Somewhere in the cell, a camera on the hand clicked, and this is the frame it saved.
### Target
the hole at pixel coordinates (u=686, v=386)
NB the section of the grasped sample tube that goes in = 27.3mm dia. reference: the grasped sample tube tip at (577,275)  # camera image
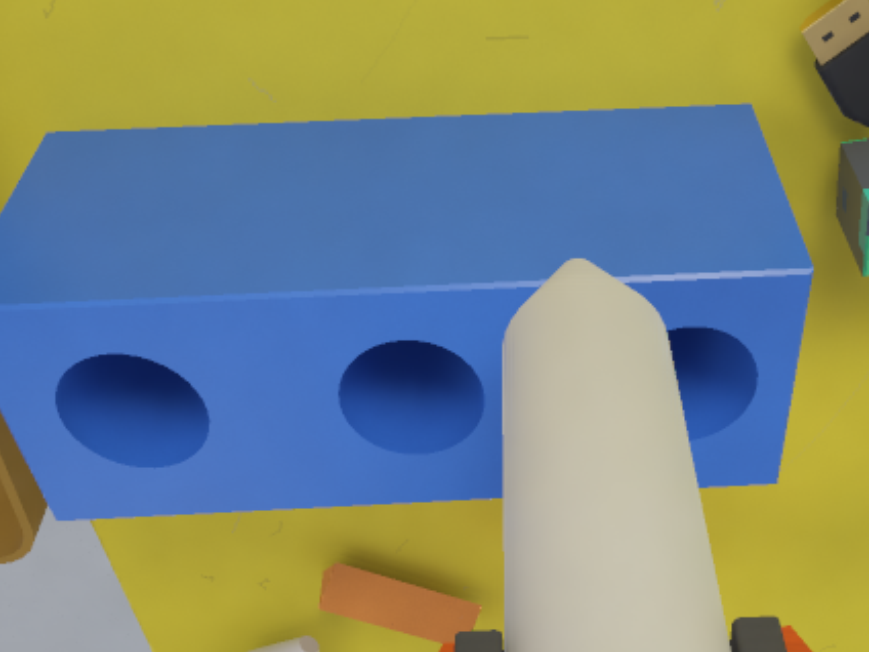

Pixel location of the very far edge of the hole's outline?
(693,440)

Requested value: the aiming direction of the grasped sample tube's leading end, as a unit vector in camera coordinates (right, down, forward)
[-0.05, -0.71, 0.71]

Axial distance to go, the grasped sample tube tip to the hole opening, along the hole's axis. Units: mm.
0.3 mm

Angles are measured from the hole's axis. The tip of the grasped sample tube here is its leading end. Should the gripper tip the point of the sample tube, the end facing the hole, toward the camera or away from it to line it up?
Toward the camera

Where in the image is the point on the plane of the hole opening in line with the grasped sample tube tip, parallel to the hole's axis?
(577,274)

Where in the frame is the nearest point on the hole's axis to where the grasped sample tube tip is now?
(686,387)

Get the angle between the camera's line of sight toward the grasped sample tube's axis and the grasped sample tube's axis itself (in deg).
30°

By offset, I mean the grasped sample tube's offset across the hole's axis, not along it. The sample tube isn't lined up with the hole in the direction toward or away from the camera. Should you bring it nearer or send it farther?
Farther

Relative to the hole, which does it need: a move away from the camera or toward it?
away

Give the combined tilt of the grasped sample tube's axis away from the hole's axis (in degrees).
2°
